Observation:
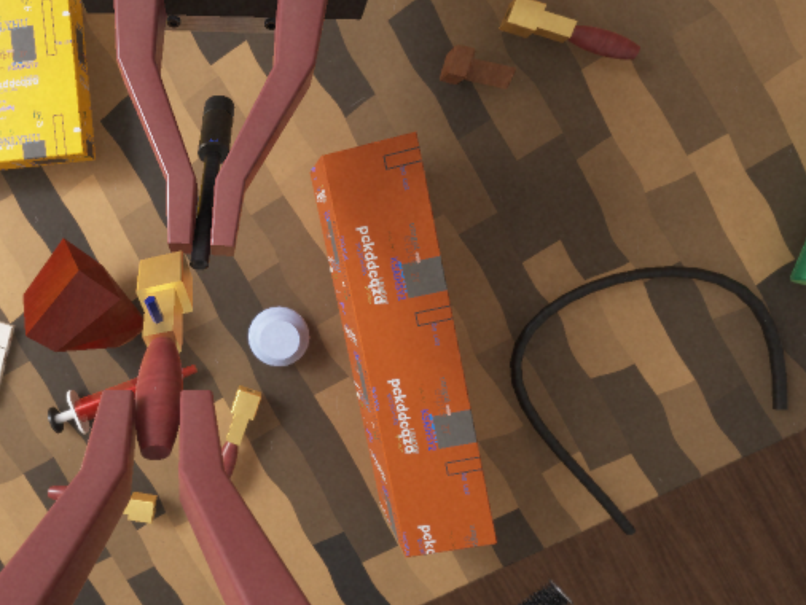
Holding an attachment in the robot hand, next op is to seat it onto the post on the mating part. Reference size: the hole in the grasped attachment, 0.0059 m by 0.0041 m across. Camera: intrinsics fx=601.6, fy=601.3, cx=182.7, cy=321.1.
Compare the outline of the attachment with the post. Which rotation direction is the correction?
Clockwise
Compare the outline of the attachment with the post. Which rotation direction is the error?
Counterclockwise
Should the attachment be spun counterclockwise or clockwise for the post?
Clockwise
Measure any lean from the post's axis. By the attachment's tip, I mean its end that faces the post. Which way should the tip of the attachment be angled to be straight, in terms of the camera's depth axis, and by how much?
Toward the camera, 8°
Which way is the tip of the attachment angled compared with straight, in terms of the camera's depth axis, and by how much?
Away from the camera, 8°
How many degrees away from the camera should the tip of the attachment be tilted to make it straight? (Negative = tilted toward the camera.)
-8°
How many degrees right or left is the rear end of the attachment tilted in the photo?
4° right.
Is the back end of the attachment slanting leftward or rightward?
It slants rightward.
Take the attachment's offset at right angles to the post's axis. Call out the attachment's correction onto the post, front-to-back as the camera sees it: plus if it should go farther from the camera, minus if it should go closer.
-1.7 mm
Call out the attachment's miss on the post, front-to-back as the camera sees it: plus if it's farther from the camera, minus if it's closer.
+1.7 mm
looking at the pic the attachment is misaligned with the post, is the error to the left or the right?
to the left
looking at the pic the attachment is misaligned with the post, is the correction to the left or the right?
to the right
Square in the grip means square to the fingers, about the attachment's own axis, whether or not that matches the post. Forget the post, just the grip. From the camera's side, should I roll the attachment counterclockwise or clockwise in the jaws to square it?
clockwise
